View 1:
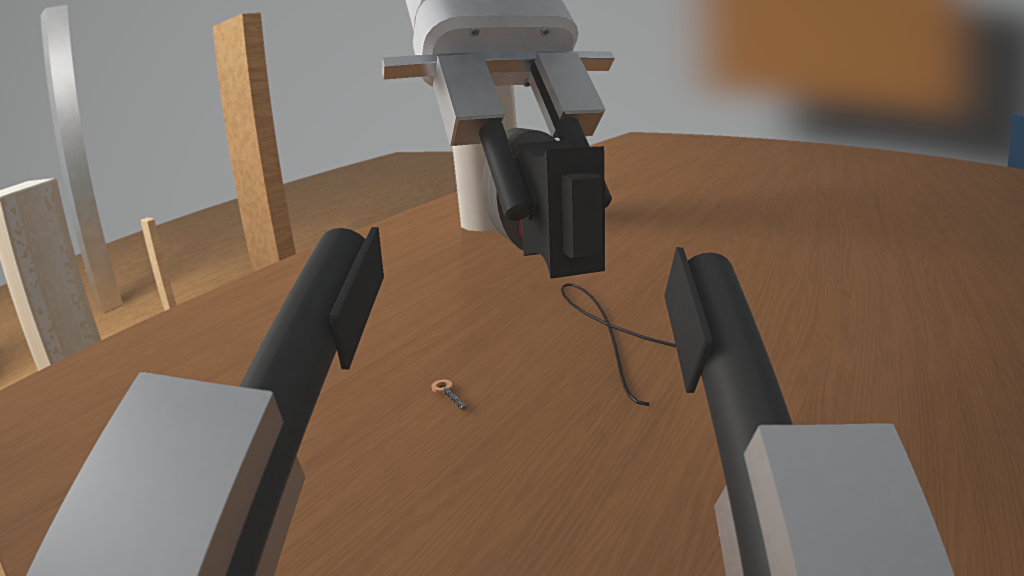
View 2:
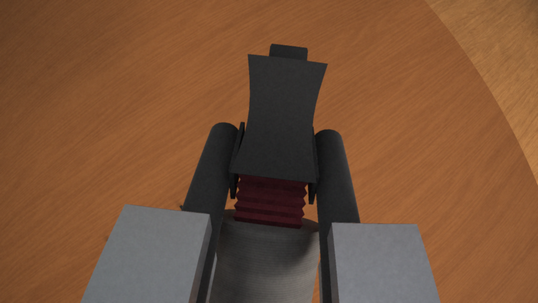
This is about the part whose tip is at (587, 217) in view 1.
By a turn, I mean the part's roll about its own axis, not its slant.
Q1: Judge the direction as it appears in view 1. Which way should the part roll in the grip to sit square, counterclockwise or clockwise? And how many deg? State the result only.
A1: 0 deg
